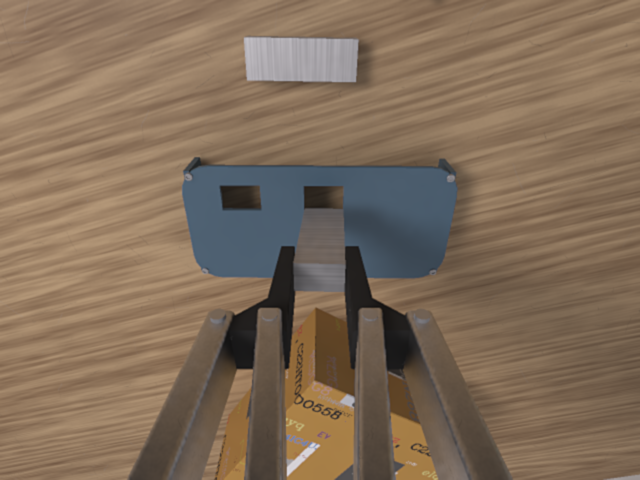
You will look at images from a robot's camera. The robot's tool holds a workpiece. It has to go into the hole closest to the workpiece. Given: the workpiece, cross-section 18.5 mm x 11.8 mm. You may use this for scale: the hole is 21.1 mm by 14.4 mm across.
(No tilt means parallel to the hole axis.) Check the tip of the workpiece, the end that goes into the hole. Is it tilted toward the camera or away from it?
Away from it
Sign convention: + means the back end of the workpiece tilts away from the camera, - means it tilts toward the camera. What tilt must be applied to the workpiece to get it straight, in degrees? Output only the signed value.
+4.6
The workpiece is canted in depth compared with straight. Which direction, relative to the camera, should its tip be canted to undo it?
Toward the camera
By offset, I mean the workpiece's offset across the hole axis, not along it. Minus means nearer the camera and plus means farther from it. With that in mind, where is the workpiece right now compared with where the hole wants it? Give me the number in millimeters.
+1.0 mm
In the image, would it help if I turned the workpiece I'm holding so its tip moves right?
No
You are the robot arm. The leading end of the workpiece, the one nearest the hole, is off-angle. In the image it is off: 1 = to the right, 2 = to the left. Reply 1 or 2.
1
